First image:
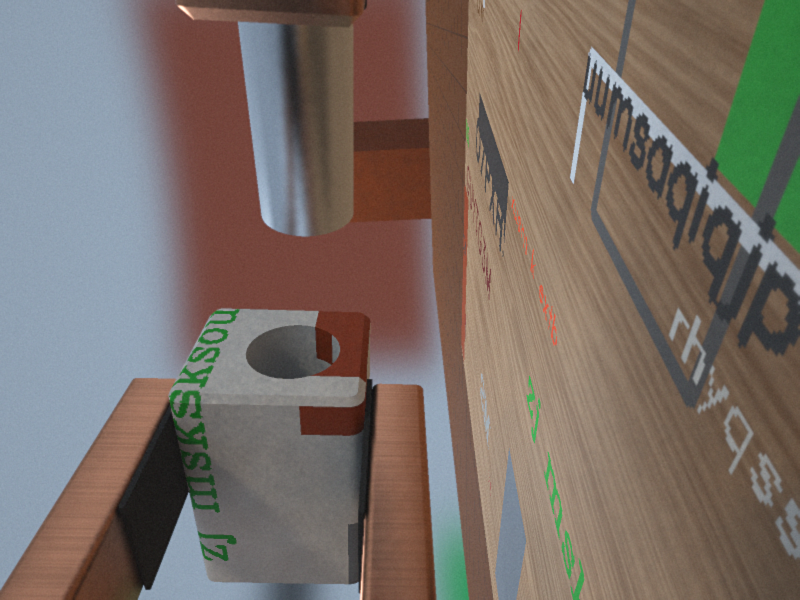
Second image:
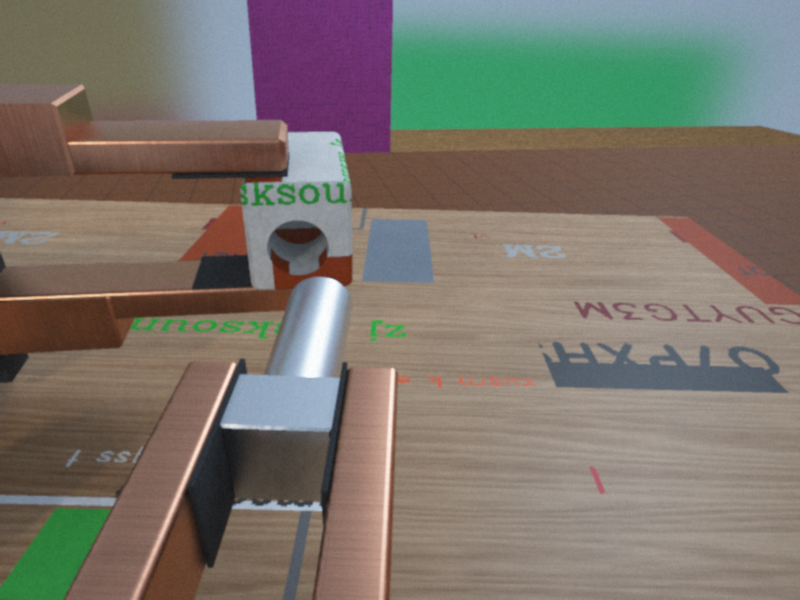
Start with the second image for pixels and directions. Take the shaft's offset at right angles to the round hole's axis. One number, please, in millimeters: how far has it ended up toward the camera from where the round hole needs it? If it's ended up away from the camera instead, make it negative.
-3.5 mm
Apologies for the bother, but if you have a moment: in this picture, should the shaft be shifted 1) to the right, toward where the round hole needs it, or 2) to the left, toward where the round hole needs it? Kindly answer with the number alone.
2
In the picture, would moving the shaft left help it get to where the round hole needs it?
Yes
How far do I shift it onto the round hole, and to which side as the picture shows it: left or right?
6.7 mm to the left
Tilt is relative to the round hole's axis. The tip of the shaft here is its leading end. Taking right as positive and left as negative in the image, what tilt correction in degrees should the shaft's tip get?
-10°
